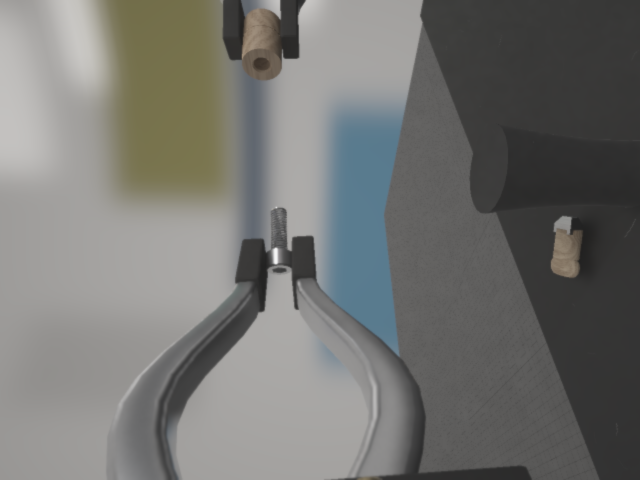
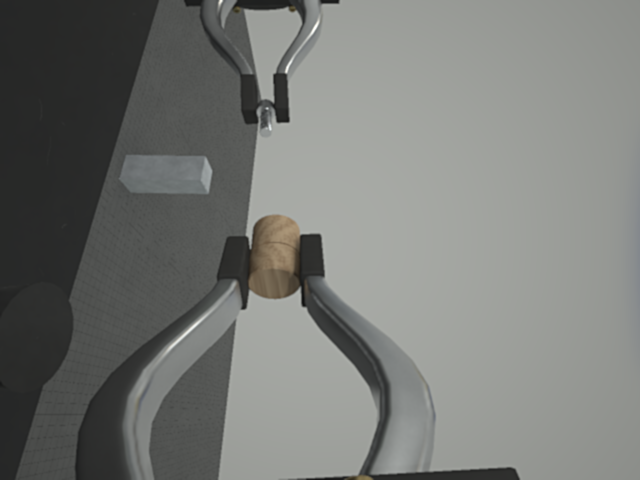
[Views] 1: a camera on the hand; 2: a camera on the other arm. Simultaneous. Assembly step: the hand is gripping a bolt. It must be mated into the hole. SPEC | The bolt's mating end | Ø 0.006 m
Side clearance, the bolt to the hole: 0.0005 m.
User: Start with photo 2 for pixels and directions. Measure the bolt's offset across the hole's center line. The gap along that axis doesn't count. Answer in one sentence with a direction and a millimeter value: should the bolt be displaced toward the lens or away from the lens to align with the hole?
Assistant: It should be displaced 1.8 mm toward the lens.
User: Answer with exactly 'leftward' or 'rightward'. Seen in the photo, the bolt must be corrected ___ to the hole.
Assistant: rightward
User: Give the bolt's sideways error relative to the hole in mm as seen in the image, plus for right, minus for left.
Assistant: -7.3 mm
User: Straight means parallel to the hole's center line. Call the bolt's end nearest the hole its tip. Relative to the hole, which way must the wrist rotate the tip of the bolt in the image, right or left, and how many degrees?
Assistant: Left, 2 degrees
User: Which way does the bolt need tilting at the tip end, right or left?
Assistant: Left
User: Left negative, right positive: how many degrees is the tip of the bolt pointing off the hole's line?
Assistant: 2°
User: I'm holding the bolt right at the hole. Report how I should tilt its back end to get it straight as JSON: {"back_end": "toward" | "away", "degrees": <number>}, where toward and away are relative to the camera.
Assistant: {"back_end": "away", "degrees": 4}
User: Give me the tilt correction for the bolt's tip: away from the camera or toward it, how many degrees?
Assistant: Toward the camera, 4°
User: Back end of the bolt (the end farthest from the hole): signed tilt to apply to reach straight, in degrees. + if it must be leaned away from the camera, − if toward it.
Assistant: 4°
